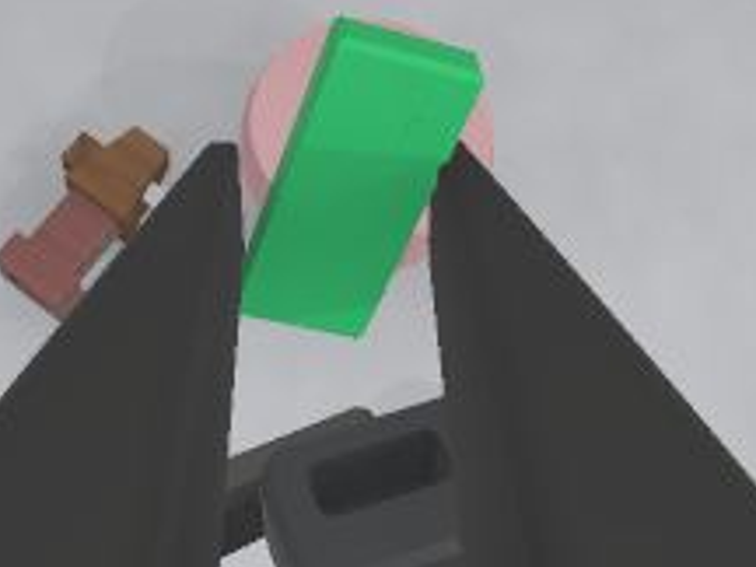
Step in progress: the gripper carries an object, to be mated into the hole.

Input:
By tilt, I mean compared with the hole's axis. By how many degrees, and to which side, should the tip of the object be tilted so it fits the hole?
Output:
19° to the right
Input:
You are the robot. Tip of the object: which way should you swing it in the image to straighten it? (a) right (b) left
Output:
a
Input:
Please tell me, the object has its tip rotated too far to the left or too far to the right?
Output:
Too far to the left.
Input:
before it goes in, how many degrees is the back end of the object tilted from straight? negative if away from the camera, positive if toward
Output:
-7°
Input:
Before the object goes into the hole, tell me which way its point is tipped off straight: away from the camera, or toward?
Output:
Toward
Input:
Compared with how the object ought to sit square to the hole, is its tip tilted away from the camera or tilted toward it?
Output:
Toward it
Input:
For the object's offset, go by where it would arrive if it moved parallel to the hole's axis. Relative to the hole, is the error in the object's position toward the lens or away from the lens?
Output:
Away from the lens
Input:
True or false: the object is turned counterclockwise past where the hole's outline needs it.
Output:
False
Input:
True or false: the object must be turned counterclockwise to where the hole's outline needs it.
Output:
True
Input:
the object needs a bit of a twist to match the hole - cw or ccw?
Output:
ccw
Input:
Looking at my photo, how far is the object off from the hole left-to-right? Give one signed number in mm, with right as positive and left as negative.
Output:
-11.3 mm
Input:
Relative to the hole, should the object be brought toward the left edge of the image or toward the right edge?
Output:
It should be brought toward the right edge.
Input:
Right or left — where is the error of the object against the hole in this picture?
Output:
Left
